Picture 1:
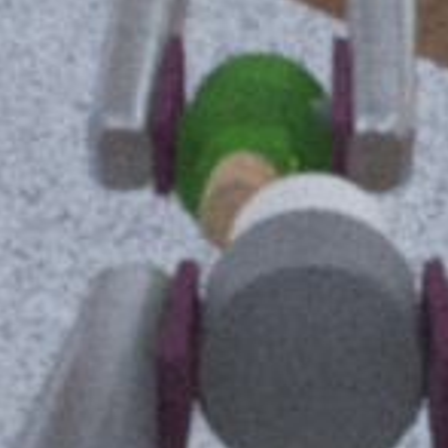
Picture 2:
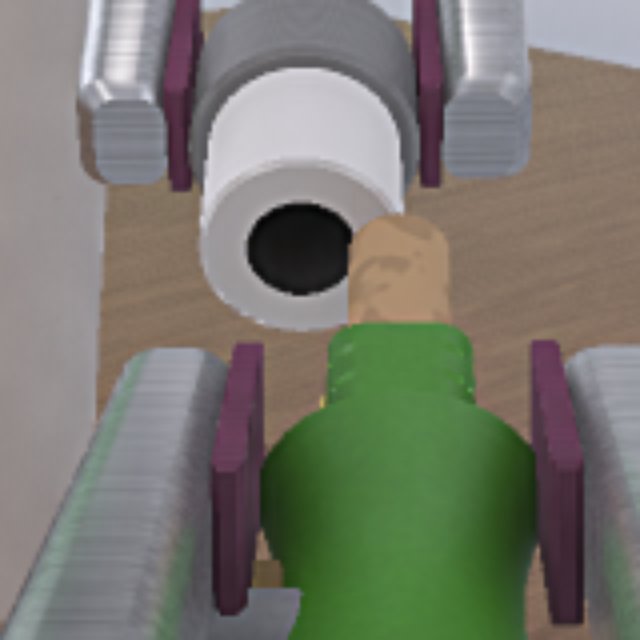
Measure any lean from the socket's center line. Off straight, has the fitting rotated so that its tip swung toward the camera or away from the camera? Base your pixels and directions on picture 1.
Toward the camera
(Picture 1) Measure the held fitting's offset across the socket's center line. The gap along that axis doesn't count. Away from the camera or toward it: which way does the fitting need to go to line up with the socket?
away
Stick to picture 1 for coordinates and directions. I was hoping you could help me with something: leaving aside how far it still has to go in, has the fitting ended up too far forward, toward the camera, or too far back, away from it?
forward
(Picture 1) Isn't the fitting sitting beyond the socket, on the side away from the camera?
No
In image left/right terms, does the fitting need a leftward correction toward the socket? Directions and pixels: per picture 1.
No
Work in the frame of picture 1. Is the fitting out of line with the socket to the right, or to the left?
left
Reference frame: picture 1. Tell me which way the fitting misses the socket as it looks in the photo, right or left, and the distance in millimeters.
Left, 6.7 millimeters
